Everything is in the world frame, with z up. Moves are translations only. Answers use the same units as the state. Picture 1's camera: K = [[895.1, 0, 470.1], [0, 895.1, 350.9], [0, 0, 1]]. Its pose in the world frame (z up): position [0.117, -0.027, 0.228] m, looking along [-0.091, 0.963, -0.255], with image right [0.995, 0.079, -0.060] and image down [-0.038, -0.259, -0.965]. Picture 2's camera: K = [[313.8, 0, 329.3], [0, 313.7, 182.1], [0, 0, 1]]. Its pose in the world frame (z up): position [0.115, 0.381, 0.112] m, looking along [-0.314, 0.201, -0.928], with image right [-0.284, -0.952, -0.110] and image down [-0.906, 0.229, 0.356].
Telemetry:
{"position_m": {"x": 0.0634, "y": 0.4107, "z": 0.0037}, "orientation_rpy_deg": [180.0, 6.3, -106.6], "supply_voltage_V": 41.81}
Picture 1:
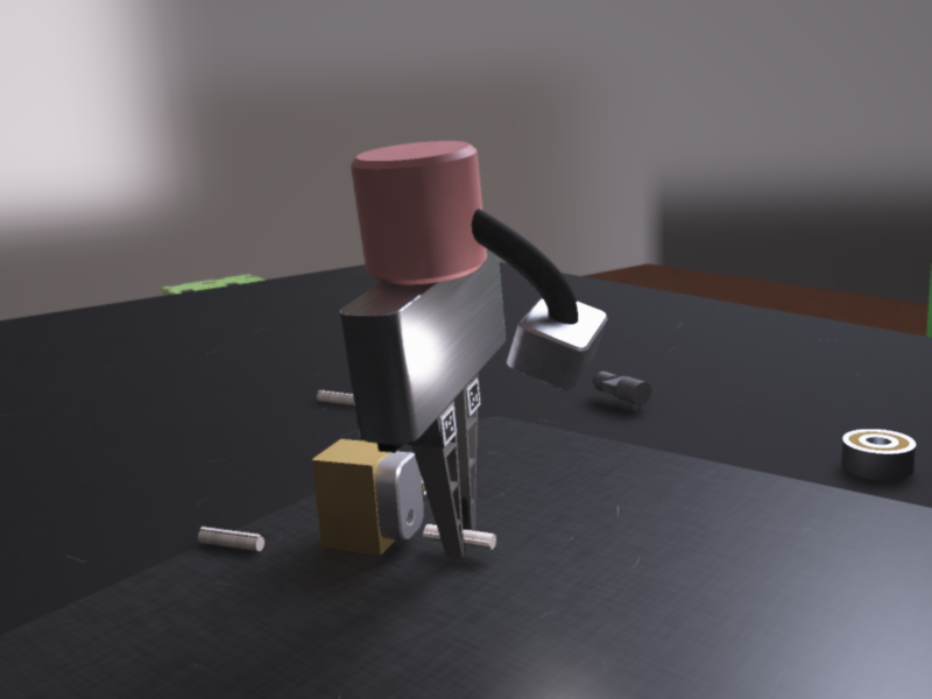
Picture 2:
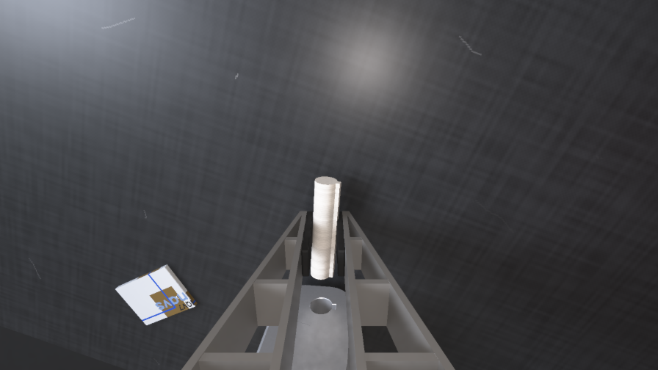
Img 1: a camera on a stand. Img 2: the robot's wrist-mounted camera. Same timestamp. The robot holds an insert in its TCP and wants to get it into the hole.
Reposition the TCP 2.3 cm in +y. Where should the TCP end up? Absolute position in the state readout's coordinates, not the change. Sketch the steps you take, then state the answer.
Now at {"x": 0.0634, "y": 0.4107, "z": 0.0037}
Move by {"x": 0.0000, "y": 0.0230, "z": 0.0000}
x: 0.0634 + 0.0000 = 0.0634
y: 0.4107 + 0.0230 = 0.4337
z: 0.0037 + 0.0000 = 0.0037
Final answer: {"x": 0.0634, "y": 0.4337, "z": 0.0037}
